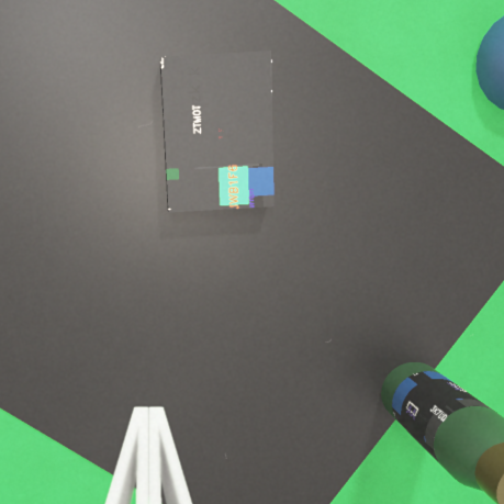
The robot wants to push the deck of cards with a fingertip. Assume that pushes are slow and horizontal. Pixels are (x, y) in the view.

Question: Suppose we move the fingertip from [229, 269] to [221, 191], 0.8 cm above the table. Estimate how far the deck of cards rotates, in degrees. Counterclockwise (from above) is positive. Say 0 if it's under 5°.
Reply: 0
